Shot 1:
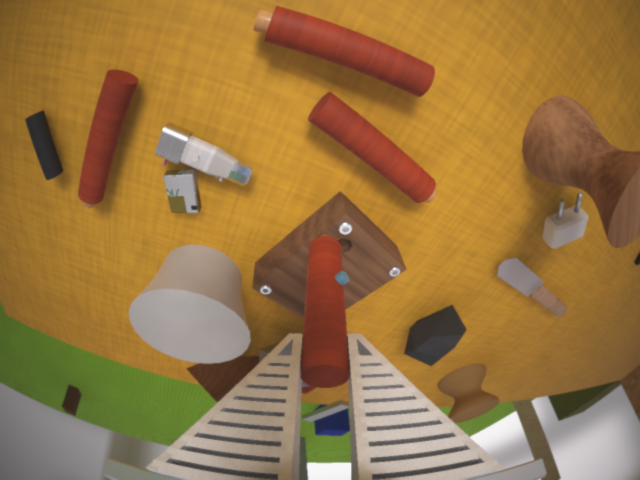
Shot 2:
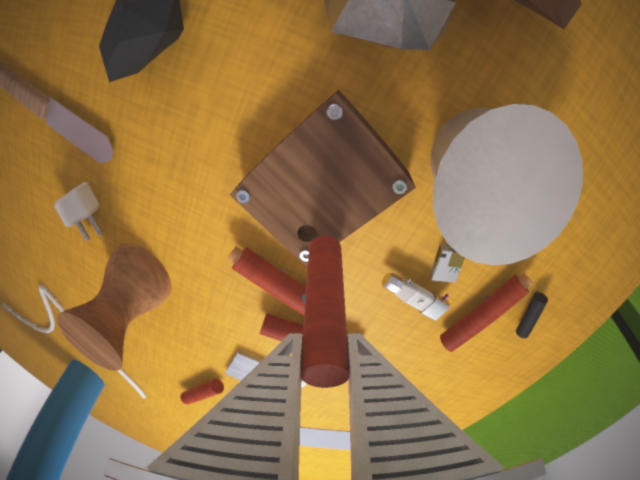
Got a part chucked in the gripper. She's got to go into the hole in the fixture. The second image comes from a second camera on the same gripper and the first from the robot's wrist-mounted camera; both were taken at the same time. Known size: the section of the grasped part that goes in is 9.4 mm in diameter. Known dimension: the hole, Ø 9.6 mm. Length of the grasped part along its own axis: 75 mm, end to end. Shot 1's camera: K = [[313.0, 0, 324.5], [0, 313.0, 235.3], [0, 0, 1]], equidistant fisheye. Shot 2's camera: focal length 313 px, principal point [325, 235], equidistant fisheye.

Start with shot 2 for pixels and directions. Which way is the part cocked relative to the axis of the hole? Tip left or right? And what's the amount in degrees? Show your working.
Tip at [325, 242]
50 mm back along its center line: [325, 319]
If it were straight, that would be at [312, 314]
The difference has a component of 13.3 px right
At about 2.66 px/mm, that's 13.3 / 2.66 = 5.0 mm
Its back end leans asin(5.0 / 50) = 6° that way, so its tip points left
=> 6° left
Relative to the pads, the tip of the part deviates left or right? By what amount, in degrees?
0°
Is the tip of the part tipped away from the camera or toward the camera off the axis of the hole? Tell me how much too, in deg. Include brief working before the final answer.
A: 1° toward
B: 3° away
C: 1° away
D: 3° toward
If it were straight, the part would be seen about 33° from end-on
It's seen about 36° from end-on
Its back end leans 36 - 33 = 3° away from the camera, so its tip points toward the camera
=> D
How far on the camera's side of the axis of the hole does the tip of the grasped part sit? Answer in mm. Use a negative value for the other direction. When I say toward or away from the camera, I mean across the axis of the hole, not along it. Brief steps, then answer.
Shot 2: tip at [325, 242], hole at [306, 233]
Shot 1: tip at [325, 242], hole at [342, 246]
Let g be the gap along the axis, d the offset away from shot 2's camera, and s the offset to the right in shot 2
s ≈ 9.7 mm
In shot 2 it looks 1.6 mm out along the axis: 0.53 g + 0.84 d - 0.05 s = 1.6
In shot 1 it looks -3.9 mm out along the axis: 0.65 g - 0.7 d - 0.29 s = -3.9
Solving: g = 0.6 mm, d = 2.1 mm
=> -2.1
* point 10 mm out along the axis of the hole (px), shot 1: [345, 259]
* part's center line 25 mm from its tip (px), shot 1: [325, 275]
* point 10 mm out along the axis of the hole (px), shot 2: [303, 244]
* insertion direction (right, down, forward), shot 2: [0.09, -0.52, 0.85]
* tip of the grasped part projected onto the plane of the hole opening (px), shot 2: [325, 241]
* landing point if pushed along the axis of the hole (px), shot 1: [324, 241]
